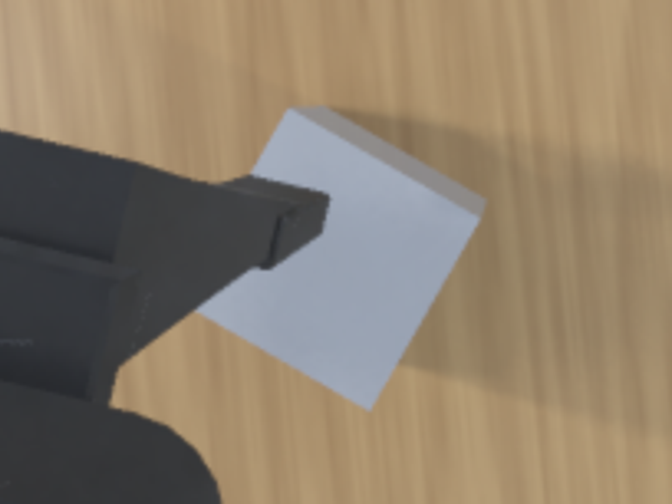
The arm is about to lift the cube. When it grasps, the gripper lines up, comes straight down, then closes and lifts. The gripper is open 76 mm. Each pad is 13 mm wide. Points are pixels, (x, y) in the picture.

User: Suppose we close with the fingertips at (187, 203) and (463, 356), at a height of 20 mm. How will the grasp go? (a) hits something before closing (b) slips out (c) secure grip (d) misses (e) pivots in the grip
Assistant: c
